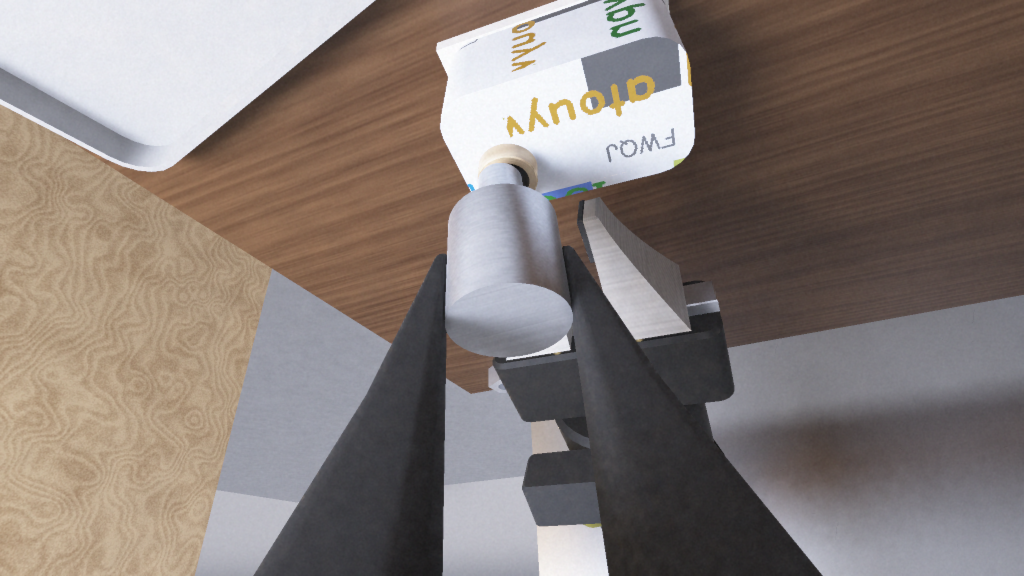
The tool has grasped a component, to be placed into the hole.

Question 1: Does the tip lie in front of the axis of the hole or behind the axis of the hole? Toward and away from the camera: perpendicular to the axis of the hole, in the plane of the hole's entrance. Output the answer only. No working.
in front
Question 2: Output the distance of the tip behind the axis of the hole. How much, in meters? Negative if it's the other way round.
-0.003
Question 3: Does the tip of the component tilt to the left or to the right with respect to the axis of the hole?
left
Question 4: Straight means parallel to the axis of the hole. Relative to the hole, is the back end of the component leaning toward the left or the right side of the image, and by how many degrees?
Toward the right side, 4 degrees
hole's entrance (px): [507, 181]
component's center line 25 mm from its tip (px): [503, 236]
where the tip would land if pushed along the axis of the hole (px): [500, 173]
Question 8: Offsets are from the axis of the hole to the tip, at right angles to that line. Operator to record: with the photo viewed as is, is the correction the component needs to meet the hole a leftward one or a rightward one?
Rightward
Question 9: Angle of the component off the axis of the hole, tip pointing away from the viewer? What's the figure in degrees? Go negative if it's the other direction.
0
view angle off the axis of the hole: 39 degrees
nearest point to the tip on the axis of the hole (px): [507, 188]
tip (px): [499, 179]
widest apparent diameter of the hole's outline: 44 px
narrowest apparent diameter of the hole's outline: 35 px
